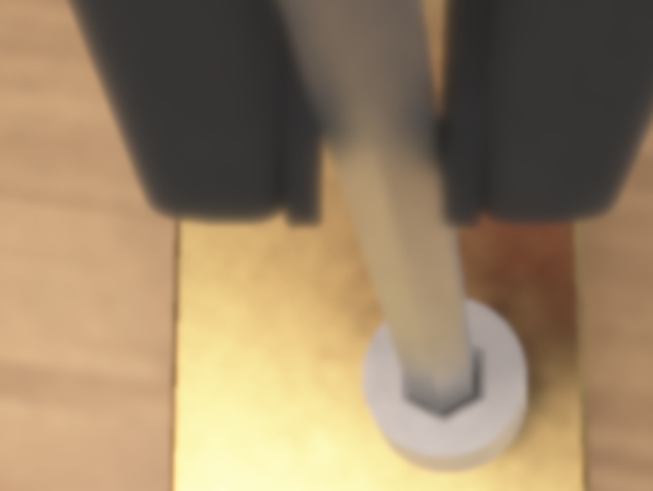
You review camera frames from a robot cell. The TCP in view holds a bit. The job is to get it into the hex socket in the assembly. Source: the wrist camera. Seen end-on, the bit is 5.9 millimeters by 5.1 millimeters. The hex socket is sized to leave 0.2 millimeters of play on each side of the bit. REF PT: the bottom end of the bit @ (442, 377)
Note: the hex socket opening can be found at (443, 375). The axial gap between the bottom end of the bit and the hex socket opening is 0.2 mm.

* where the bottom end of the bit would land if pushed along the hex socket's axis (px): (442, 378)
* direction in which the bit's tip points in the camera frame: [0.10, 0.21, 0.97]
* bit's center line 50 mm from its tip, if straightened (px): (392, 161)

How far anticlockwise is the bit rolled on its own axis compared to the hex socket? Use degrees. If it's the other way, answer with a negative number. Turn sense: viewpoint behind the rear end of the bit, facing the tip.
0.0

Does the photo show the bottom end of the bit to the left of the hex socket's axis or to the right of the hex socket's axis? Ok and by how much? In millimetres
left, 0.1 mm
